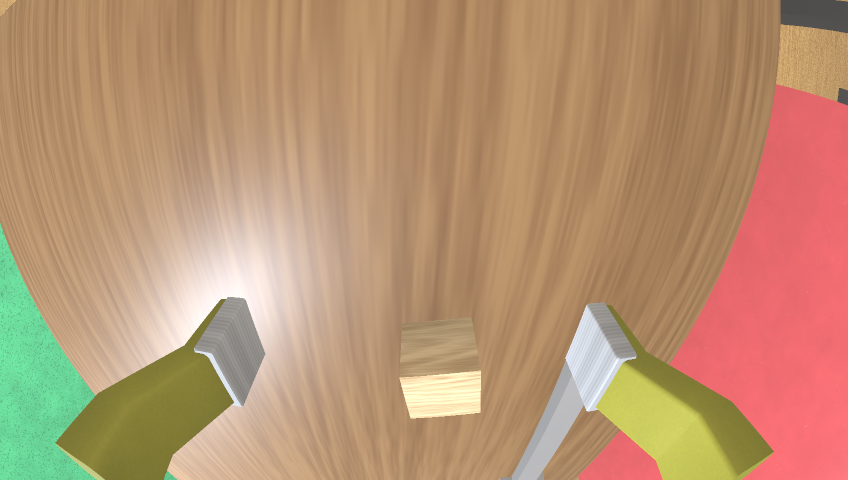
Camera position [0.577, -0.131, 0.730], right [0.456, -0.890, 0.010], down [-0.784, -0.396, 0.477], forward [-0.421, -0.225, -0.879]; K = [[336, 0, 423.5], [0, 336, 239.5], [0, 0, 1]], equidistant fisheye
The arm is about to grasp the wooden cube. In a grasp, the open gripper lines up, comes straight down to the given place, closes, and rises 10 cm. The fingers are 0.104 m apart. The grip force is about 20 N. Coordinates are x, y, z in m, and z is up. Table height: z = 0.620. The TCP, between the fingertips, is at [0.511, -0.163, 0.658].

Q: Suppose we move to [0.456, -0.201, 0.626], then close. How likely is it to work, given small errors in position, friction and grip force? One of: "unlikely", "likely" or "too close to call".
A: too close to call

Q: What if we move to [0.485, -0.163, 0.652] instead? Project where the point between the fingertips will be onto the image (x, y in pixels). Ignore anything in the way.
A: [384, 370]
